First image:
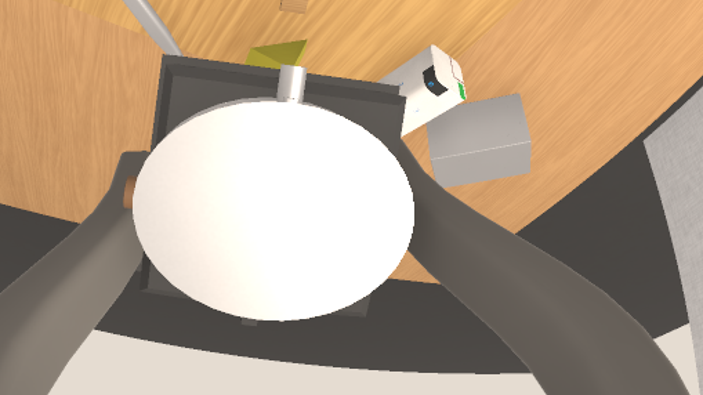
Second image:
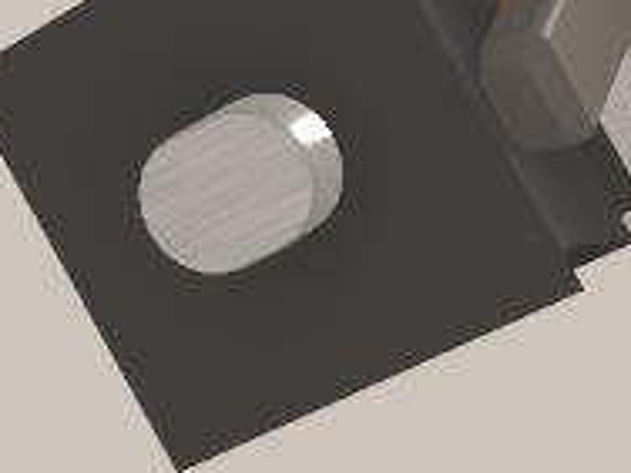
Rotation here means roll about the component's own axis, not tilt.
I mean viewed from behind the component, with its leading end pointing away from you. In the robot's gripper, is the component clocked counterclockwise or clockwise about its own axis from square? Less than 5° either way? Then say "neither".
clockwise
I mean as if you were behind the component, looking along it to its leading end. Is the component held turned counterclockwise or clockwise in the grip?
clockwise
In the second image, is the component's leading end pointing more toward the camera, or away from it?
toward
